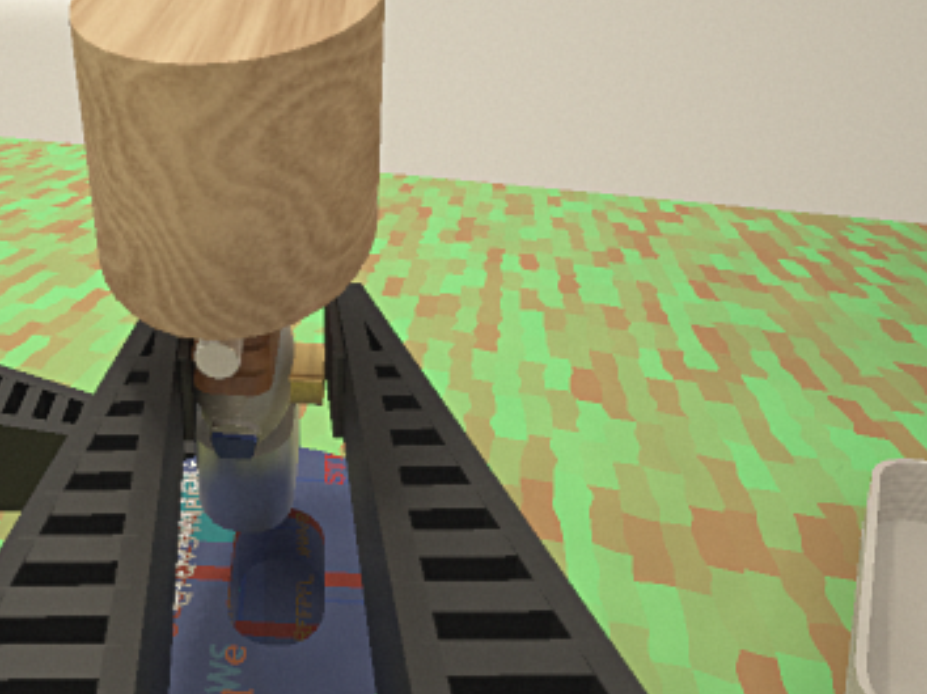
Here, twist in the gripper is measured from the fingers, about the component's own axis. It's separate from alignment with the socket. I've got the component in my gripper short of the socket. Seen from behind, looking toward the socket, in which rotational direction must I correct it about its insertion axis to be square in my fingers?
Counter-clockwise
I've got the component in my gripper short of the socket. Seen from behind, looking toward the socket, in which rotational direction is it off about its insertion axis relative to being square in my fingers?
Clockwise
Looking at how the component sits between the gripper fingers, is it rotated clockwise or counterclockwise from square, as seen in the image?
Clockwise
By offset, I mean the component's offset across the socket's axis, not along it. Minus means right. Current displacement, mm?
3.3 mm
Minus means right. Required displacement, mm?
-3.3 mm
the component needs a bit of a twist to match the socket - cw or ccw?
ccw
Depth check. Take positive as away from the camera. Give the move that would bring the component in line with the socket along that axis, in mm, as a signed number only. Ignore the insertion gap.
-7.4
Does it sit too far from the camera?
Yes.
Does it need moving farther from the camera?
No.
